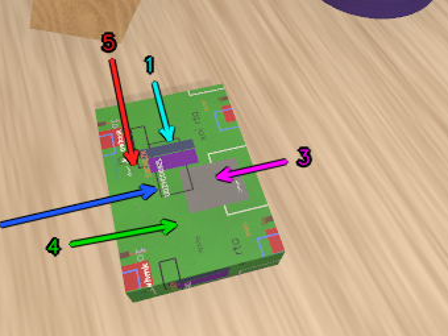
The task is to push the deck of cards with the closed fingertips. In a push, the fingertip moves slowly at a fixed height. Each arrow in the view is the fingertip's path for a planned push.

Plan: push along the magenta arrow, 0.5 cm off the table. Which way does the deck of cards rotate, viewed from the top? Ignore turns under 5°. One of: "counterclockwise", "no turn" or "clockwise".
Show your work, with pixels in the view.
The push goes from (285, 161) to (218, 176).
In the view, it goes mostly left.
The center of mass is at (181, 183). Projected to the push's height, it's at (182, 187).
The push's line passes through the center of mass.
Pushing left, through the center of mass, slides it with almost no turn.
Answer: no turn
